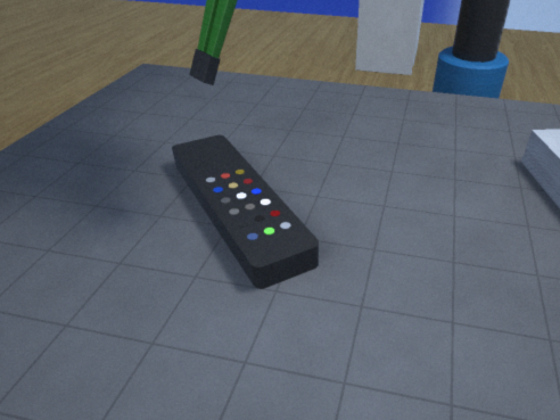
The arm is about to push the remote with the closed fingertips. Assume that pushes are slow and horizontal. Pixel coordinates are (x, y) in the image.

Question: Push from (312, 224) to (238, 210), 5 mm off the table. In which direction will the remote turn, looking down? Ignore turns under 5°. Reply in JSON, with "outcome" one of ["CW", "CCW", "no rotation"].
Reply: {"outcome": "CW"}
